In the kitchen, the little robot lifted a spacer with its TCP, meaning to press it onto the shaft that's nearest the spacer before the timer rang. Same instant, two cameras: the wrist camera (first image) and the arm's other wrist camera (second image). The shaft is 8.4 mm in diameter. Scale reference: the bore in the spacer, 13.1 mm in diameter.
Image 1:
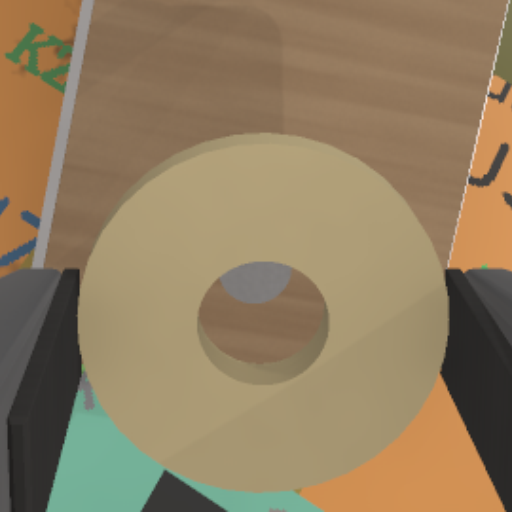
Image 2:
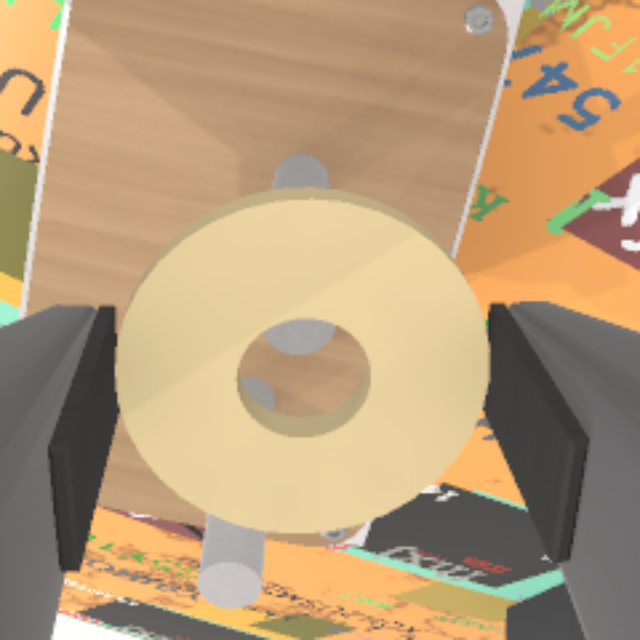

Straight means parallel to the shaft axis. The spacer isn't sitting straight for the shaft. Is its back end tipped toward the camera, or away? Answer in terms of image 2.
Toward
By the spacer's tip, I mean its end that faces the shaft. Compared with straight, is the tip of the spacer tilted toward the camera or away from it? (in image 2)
The tip is tilted 4° away from the camera.
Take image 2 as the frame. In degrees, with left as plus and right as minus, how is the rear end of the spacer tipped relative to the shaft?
-3°
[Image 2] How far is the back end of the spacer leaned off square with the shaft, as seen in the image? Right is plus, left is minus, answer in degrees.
3°
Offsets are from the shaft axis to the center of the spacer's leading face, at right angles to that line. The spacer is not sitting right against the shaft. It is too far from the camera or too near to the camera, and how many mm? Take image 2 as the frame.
Too near to the camera, by 0.7 mm.
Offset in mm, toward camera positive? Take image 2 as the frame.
0.7 mm
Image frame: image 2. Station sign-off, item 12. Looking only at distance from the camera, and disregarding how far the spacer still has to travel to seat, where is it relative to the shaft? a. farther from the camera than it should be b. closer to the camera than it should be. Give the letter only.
b
